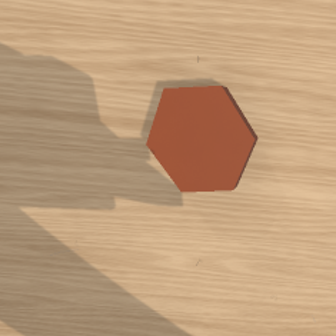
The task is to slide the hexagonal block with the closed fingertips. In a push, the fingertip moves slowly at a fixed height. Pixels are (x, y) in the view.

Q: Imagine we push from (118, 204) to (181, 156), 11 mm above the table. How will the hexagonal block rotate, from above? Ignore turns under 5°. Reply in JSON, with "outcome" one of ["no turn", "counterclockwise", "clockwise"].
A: {"outcome": "no turn"}
